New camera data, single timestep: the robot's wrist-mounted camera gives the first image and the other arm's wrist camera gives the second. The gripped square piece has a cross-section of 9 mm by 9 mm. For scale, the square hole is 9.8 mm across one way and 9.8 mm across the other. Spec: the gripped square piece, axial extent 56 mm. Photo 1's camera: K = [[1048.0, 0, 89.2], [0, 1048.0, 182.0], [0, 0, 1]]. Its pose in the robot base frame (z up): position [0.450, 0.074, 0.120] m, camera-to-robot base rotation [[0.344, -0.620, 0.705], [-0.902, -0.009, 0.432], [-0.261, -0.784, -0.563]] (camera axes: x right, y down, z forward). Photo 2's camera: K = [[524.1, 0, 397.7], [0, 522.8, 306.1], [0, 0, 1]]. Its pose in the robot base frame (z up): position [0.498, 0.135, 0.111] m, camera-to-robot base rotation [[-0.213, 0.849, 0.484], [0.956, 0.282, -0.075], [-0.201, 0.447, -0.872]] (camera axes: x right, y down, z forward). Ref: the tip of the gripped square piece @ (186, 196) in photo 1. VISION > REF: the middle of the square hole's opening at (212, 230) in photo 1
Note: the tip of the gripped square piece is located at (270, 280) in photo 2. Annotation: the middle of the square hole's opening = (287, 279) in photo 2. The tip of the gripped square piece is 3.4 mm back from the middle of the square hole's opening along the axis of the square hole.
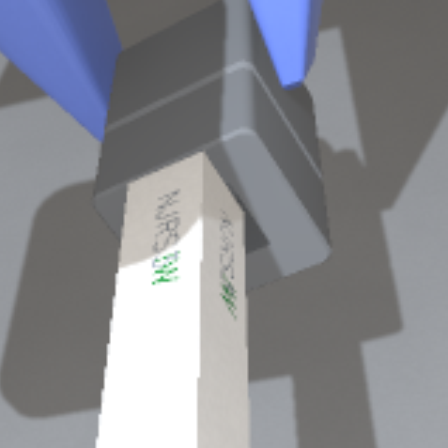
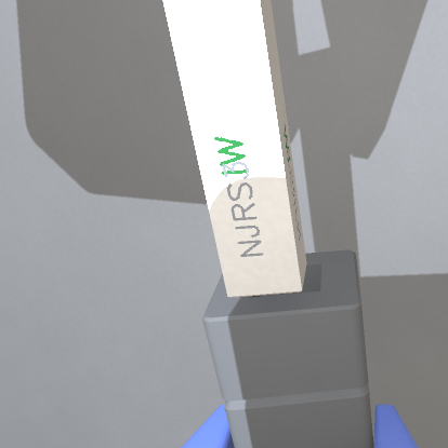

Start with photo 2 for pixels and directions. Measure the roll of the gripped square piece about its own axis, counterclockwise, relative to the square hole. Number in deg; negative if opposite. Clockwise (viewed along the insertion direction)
-1.2
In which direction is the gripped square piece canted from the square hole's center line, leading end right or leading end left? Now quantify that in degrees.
0.0 degrees
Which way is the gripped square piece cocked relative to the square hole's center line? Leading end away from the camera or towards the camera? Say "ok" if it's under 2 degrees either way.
ok
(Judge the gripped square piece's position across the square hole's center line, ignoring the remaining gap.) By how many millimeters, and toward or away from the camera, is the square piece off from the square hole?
7 mm toward the camera.
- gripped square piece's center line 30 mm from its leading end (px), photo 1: (176, 413)
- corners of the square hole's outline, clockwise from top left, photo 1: (152, 216), (229, 182), (271, 244), (195, 274)
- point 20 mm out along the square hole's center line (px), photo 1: (209, 358)
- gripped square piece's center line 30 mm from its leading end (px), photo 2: (223, 16)
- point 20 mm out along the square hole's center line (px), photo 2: (265, 137)
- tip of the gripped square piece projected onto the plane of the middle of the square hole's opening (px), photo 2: (274, 304)
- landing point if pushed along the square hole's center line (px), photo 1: (187, 177)
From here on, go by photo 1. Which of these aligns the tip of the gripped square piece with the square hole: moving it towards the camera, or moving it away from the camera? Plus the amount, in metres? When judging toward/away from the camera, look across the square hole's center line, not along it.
away, 0.007 m
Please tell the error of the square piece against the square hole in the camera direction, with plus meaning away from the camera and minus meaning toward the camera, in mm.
-7 mm
